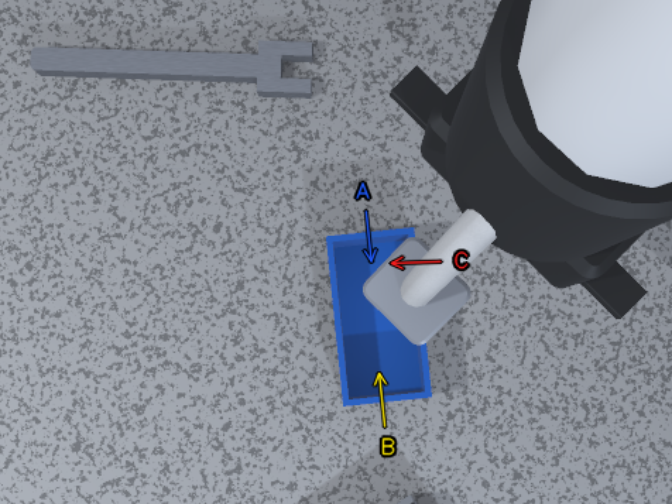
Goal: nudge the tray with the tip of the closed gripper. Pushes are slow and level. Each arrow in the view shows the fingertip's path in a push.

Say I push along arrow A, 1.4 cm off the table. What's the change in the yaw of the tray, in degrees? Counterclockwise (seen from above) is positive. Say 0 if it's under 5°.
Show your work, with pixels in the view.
The push goes from (366, 210) to (371, 261).
In the view, it goes mostly down.
The center of mass is at (377, 318).
The push's line passes through the center of mass.
Pushing down, through the center of mass, slides it with almost no turn.
Answer: 0
